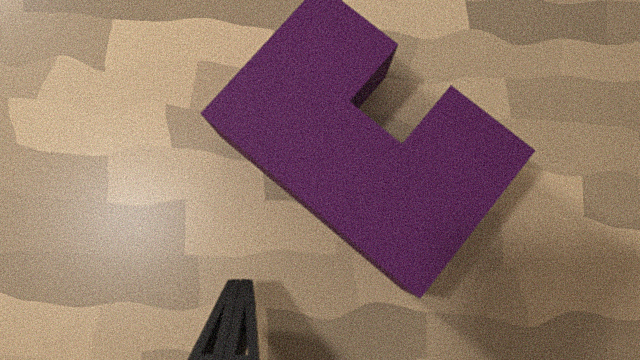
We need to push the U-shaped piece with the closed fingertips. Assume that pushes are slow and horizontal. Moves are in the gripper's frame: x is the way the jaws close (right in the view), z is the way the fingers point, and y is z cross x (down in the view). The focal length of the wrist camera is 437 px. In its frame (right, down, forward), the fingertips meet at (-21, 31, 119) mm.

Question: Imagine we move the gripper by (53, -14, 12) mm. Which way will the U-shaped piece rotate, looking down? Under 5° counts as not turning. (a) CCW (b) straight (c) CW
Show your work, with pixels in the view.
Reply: The push goes from (242, 294) to (434, 226).
In the view, it goes mostly right.
The center of mass is at (359, 146).
The push's line passes below the center of mass.
Pushing right, below the center of mass, turns it counterclockwise.
Answer: a

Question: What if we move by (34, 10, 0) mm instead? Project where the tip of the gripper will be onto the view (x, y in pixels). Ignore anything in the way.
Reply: (366, 318)
